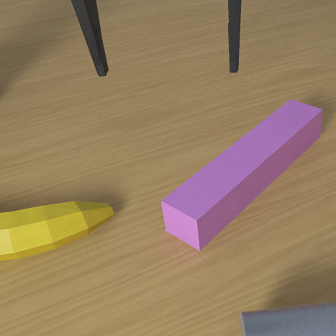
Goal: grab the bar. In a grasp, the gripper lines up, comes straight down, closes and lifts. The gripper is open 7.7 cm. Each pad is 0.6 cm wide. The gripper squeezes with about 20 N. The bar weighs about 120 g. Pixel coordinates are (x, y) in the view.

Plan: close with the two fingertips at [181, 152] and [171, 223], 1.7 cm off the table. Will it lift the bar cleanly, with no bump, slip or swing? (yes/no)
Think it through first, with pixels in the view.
Way in: clear.
The fingers overlap it by 1.1 cm from their tips.
They meet a corner or a slope.
That's too steep for friction to hold.
Answer: no
